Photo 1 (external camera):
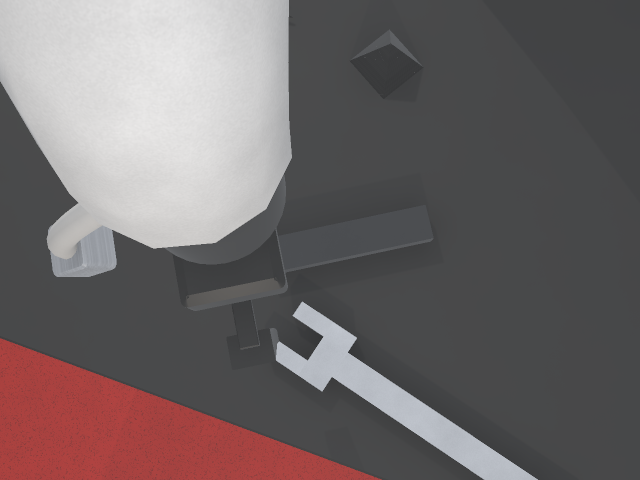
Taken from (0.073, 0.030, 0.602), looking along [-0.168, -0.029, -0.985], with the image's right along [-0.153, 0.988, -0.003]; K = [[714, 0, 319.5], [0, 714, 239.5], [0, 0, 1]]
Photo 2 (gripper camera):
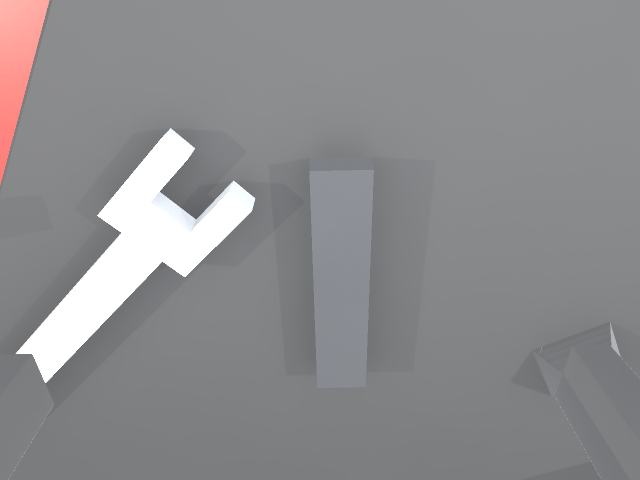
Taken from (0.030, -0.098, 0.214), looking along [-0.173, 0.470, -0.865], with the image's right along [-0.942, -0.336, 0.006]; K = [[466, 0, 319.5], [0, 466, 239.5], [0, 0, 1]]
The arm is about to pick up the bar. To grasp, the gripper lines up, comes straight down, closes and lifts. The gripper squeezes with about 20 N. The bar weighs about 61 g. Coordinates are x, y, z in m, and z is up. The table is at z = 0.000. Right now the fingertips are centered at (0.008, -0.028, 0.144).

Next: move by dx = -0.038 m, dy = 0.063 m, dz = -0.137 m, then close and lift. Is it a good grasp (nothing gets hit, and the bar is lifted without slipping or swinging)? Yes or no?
Yes

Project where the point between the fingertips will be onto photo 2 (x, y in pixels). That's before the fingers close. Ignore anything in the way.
(339, 281)

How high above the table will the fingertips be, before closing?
0.007 m
